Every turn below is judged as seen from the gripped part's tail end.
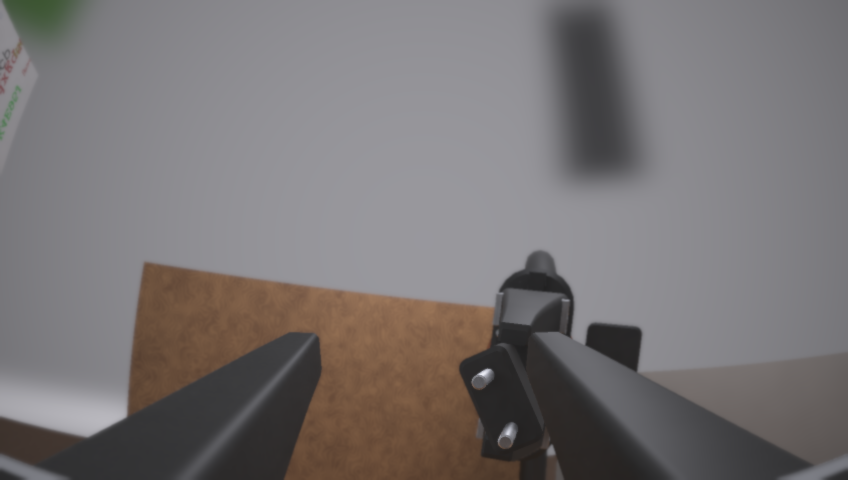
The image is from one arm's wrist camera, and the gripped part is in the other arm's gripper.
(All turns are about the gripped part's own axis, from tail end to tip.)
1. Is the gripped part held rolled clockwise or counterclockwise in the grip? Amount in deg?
Clockwise, 32°
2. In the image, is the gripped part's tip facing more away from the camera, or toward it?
Toward
